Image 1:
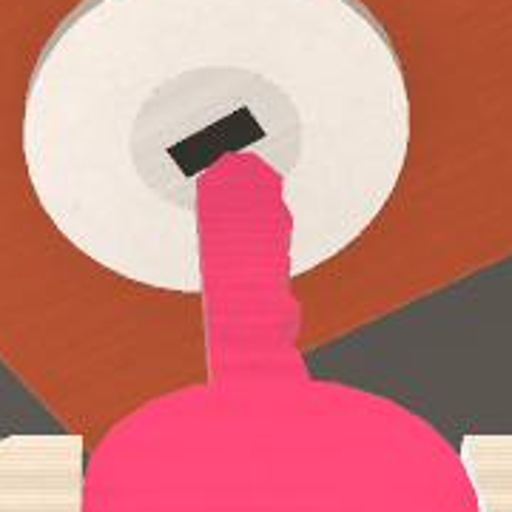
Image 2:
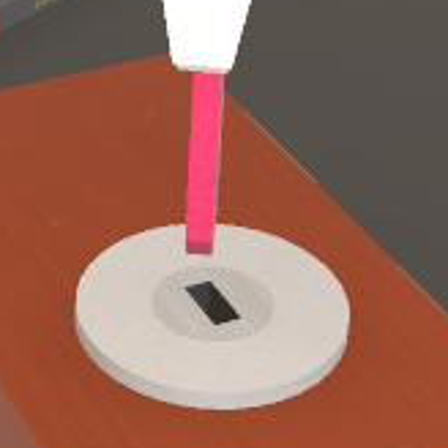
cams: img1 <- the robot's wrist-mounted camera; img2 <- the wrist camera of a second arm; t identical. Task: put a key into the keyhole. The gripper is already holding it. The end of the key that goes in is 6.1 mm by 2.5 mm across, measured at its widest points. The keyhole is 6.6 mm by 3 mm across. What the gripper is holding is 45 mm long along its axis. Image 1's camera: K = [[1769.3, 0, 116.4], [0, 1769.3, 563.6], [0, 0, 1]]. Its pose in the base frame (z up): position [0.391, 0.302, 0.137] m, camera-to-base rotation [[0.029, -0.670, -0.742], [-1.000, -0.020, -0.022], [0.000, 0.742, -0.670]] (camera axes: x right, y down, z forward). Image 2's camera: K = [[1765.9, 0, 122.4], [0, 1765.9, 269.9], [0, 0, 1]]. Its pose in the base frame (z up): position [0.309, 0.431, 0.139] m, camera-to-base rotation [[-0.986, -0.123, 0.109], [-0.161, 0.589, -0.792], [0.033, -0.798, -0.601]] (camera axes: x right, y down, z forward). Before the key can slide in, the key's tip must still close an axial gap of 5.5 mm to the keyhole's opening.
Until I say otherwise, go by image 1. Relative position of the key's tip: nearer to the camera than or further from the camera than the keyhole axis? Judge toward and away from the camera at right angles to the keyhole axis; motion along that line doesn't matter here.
nearer

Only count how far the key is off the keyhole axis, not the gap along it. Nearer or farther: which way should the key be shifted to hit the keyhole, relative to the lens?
Farther

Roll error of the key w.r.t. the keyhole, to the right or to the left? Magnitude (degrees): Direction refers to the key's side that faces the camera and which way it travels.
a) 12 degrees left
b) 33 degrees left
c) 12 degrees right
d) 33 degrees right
d

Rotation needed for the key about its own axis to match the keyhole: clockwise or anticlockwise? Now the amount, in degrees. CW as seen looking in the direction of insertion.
33 degrees anticlockwise

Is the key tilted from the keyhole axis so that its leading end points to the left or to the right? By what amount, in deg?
1 degree left

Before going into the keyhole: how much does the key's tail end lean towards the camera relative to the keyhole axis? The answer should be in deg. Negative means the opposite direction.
1
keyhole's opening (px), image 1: [215, 142]
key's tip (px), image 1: [239, 167]
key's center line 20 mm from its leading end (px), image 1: [259, 361]
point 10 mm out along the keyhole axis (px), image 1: [221, 229]
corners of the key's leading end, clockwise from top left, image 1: [226, 152], [253, 151], [251, 183], [224, 183]
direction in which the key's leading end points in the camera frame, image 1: [-0.02, -0.73, 0.68]
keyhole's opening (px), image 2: [212, 303]
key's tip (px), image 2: [199, 249]
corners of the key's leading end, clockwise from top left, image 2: [187, 242], [213, 244], [211, 255], [185, 253]
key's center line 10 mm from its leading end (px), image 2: [204, 162]
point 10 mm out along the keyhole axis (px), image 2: [219, 220]
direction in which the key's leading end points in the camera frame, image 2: [-0.02, 0.81, 0.59]
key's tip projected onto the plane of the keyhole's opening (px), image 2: [196, 293]
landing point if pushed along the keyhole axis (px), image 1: [235, 121]

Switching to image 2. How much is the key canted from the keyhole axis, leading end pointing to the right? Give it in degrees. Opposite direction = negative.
1
